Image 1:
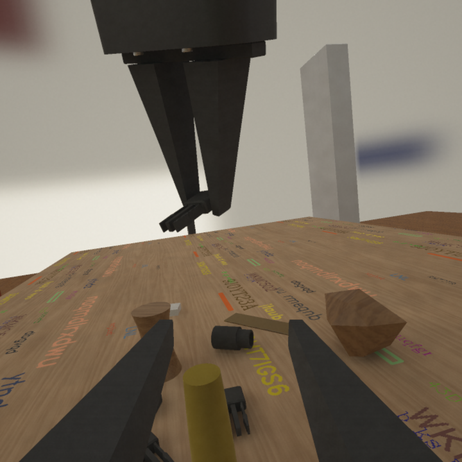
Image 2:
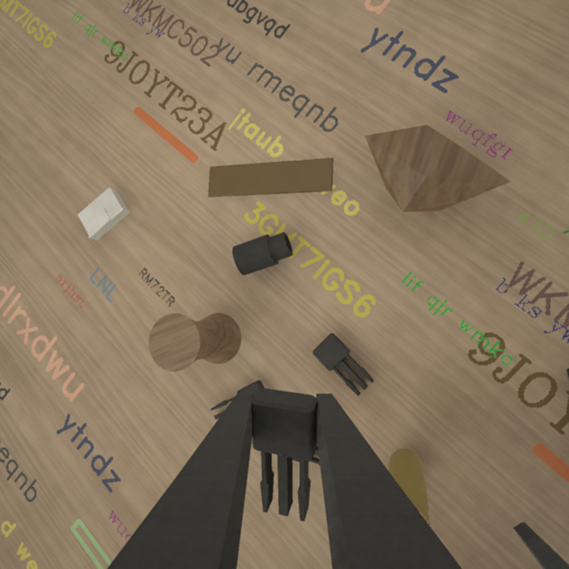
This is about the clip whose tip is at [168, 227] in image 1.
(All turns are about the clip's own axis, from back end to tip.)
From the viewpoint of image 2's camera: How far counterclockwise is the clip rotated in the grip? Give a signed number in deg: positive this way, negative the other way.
-16.6
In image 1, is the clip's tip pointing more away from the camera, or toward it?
toward
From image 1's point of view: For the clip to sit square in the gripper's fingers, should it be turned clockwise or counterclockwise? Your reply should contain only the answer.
clockwise
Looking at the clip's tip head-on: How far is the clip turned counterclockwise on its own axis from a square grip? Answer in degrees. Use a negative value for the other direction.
16.6
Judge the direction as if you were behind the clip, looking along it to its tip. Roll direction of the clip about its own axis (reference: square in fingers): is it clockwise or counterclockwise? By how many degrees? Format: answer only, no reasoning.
16.6° clockwise
